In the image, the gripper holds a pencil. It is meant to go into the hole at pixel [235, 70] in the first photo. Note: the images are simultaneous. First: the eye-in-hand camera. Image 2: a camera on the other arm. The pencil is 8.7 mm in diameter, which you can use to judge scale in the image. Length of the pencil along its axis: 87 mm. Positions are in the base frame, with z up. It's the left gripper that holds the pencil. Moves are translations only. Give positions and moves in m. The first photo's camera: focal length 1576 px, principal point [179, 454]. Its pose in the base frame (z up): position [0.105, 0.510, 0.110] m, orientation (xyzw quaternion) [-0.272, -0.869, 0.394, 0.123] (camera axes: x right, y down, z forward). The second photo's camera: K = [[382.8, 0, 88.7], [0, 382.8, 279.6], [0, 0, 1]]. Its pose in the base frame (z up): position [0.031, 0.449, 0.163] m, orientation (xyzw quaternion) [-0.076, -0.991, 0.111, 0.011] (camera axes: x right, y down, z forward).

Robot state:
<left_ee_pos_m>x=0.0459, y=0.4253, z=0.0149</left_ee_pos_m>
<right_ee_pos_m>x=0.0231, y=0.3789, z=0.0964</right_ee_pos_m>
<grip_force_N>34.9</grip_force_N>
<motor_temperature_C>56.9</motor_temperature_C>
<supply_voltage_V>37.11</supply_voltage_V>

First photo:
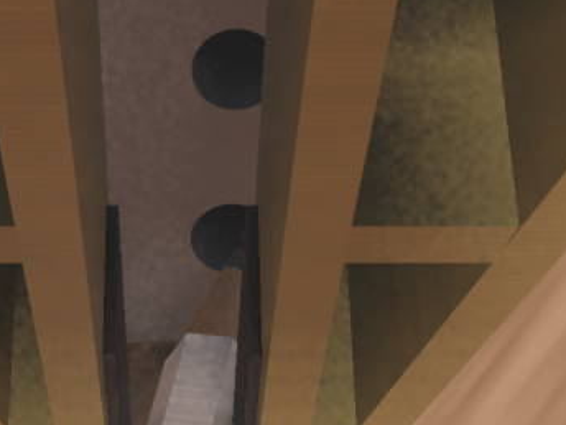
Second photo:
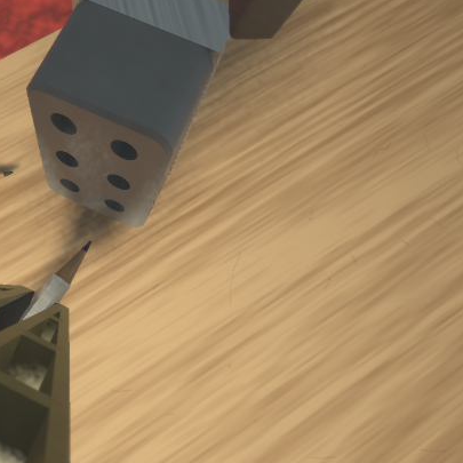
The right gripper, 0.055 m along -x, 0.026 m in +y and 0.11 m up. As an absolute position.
x=-0.0319, y=0.4049, z=0.2064
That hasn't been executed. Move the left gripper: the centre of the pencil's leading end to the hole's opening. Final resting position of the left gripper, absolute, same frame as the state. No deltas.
x=0.0321, y=0.4056, z=0.0228
